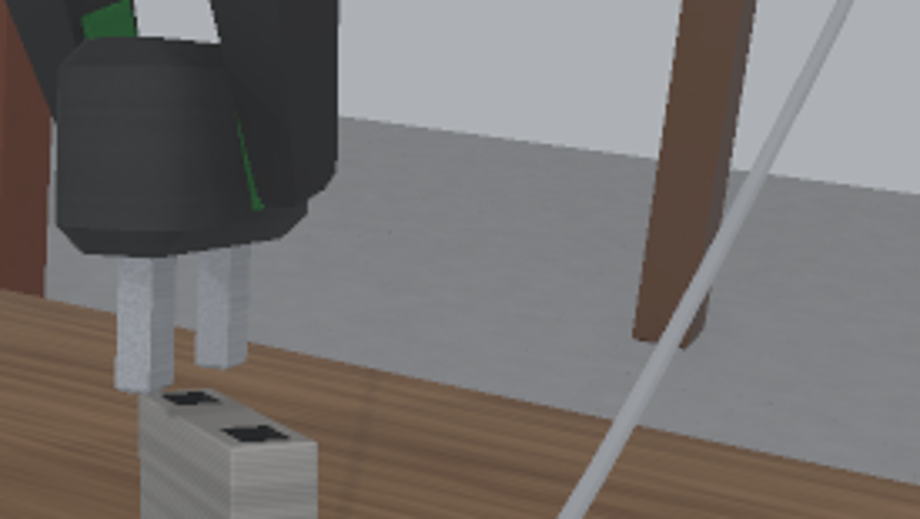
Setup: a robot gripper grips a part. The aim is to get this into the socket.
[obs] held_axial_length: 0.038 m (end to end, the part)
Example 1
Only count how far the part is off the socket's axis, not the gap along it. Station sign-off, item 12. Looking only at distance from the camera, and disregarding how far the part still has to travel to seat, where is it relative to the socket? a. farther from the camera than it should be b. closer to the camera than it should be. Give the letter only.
a

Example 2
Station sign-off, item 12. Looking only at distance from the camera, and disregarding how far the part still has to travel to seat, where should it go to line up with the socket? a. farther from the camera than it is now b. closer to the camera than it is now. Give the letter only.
b

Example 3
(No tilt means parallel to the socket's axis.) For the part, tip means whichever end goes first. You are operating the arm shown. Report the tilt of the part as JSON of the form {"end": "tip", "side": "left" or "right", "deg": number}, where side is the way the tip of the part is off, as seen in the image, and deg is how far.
{"end": "tip", "side": "left", "deg": 2.7}

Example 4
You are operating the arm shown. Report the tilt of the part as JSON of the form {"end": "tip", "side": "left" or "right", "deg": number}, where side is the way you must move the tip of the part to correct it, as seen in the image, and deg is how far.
{"end": "tip", "side": "right", "deg": 2.7}

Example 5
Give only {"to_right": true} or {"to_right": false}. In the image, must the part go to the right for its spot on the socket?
{"to_right": true}

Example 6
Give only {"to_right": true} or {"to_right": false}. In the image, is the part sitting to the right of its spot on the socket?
{"to_right": false}

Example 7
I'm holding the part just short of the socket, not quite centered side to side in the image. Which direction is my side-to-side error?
Leftward.
